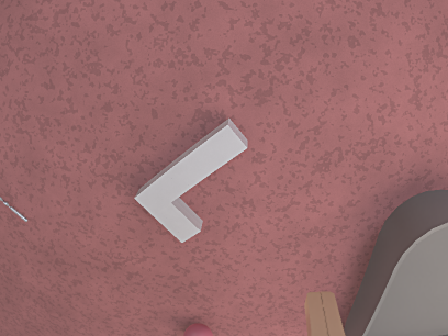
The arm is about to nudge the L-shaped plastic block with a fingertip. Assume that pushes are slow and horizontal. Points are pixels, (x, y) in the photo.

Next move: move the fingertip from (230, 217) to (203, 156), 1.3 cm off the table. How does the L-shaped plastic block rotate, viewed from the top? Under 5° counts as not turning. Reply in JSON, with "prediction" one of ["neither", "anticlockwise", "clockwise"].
{"prediction": "anticlockwise"}
